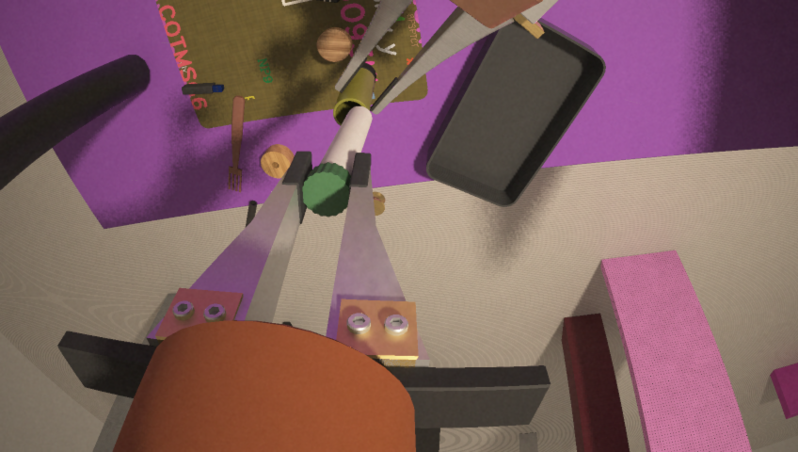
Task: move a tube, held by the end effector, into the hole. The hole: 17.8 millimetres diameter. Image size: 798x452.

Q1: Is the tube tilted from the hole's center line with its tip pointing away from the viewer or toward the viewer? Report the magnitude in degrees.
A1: away, 13 degrees
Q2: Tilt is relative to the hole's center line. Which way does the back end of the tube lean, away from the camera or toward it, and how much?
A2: Toward the camera, 13 degrees.
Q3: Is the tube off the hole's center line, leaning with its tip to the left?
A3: no
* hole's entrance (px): (350, 114)
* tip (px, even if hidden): (359, 117)
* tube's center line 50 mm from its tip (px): (347, 145)
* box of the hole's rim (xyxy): [335, 100, 365, 127]
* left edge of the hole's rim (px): (335, 110)
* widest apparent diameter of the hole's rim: 30 px
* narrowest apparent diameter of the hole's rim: 26 px
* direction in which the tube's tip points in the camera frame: [0.03, -0.49, 0.87]
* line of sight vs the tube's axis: 17 degrees
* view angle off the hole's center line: 29 degrees
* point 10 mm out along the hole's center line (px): (348, 122)
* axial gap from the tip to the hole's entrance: 3 mm
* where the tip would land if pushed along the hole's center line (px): (360, 115)
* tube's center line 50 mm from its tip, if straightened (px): (348, 167)
